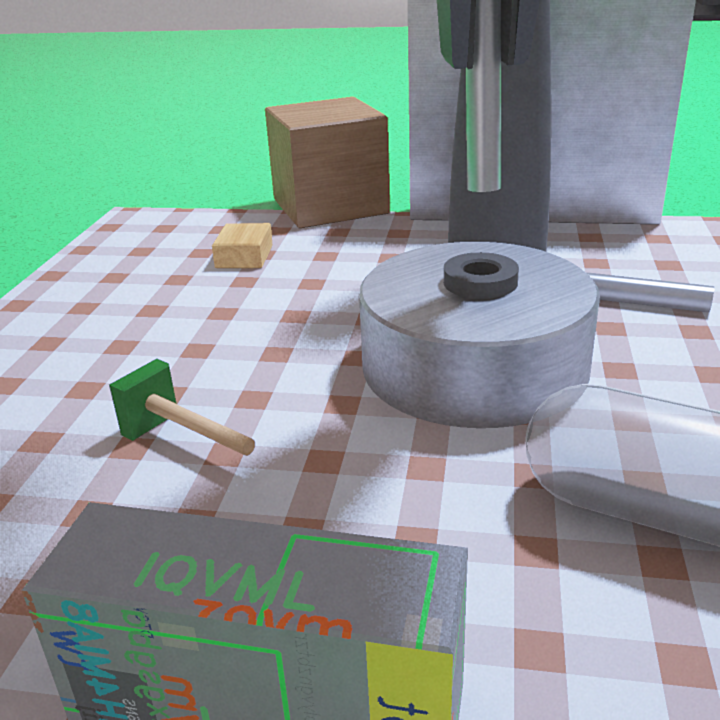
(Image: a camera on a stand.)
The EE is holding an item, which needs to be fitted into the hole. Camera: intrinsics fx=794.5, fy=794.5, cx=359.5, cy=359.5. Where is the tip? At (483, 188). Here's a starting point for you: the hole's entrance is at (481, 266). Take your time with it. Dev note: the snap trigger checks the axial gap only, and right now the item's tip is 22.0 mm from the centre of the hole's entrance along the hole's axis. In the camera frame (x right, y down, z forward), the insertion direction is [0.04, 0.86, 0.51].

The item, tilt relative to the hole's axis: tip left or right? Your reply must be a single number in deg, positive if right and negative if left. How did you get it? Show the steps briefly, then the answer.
Tip at (483, 188)
30 mm back along its center line: (483, 64)
If it were straight, that would be at (488, 66)
The difference has a component of 5.3 px left
At about 4.19 px/mm, that's 5.3 / 4.19 = 1.3 mm
Its back end leans asin(1.3 / 30) = 2° that way, so its tip points right
Final answer: 2
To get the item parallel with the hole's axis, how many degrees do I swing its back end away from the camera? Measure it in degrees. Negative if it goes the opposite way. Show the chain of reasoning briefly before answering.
If it were straight, the item would be seen about 72° from end-on
It's seen about 78° from end-on
Its back end leans 78 - 72 = 6° away from the camera, so its tip points towards the camera
Final answer: -6
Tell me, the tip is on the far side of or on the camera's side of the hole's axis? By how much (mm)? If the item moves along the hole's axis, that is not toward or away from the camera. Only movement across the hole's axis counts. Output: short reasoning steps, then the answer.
Tip at (483, 188), hole at (481, 266)
Gap along the axis ≈ 22.0 mm
Pushed straight in, it lands at (480, 266)
Its miss has a component of 0.0 px towards the camera
Scale that way ≈ 1.49 px/mm
Offset = 0.0 / 1.49 = 0.0 mm
Final answer: 0.0 mm
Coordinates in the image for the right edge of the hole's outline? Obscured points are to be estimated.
(499, 267)
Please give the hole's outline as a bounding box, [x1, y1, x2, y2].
[462, 259, 499, 274]
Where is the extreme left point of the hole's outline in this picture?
(462, 266)
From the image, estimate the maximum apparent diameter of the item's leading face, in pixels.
33
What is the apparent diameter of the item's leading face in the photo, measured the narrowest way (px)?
7
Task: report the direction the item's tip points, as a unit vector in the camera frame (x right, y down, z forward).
[0.07, 0.92, 0.40]
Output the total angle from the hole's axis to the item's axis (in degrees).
7
